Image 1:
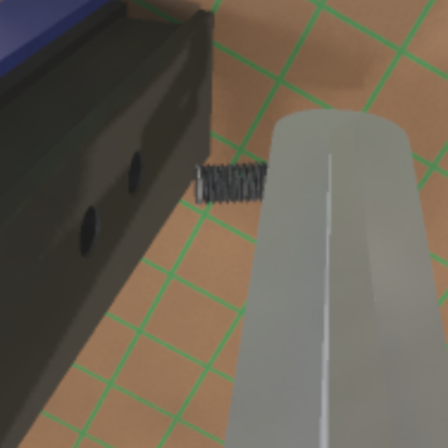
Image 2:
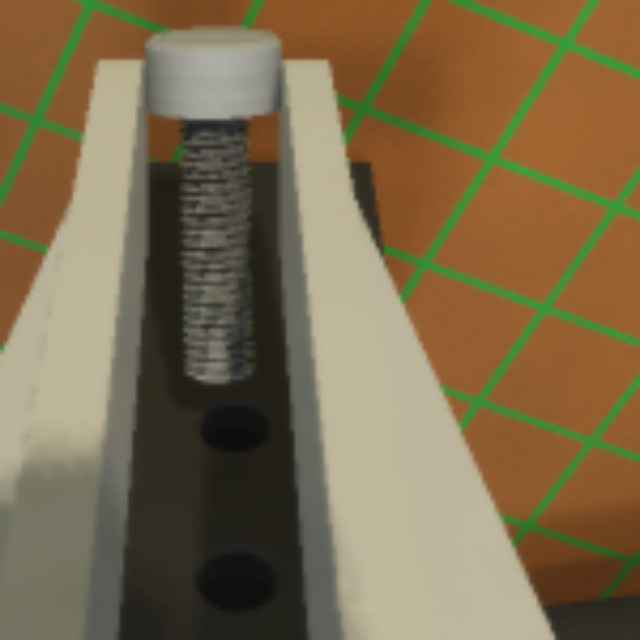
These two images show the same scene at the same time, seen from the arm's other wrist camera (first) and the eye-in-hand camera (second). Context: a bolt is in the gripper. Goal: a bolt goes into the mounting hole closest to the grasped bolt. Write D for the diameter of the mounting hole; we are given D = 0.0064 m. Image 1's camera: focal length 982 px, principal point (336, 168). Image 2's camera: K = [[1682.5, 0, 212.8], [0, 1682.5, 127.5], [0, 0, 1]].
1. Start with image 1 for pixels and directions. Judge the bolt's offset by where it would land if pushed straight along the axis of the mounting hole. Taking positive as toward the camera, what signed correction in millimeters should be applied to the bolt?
-4 mm
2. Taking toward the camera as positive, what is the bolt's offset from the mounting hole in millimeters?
4 mm
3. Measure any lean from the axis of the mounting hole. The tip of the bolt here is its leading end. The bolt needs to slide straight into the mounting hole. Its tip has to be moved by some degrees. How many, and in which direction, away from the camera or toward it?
19 degrees, away from the camera.
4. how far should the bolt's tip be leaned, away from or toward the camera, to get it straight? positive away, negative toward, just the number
+19°
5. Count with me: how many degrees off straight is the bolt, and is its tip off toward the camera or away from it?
19 degrees, toward the camera.
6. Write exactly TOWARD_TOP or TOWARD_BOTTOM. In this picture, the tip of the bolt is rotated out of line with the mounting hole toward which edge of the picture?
TOWARD_BOTTOM
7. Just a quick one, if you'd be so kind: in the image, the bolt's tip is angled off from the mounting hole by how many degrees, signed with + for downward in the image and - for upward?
+10°
